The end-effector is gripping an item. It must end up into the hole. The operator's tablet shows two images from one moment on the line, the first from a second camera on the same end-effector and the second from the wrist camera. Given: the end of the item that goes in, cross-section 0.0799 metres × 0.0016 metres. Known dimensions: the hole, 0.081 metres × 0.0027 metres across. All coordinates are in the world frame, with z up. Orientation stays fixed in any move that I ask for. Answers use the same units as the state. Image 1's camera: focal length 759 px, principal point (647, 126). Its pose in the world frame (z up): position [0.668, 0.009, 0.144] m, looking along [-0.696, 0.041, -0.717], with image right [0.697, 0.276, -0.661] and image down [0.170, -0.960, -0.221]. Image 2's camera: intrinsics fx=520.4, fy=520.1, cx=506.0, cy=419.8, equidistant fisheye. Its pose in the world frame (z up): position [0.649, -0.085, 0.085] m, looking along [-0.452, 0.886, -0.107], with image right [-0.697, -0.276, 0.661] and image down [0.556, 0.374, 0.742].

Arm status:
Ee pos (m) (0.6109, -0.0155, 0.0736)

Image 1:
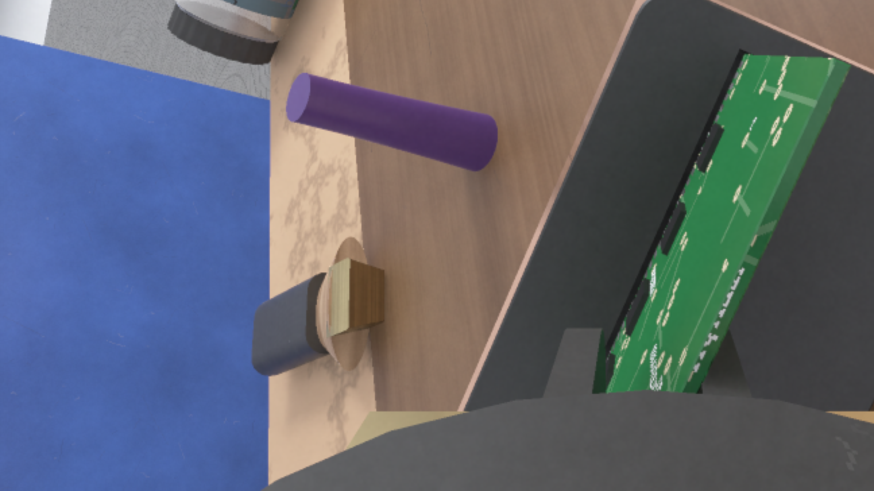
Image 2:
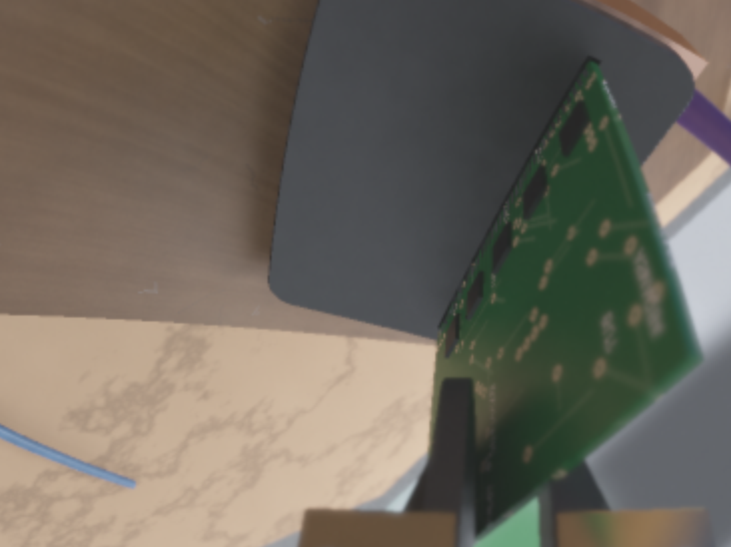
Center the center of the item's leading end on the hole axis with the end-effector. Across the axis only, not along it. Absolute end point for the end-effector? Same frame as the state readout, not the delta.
(0.6107, -0.0153, 0.0739)
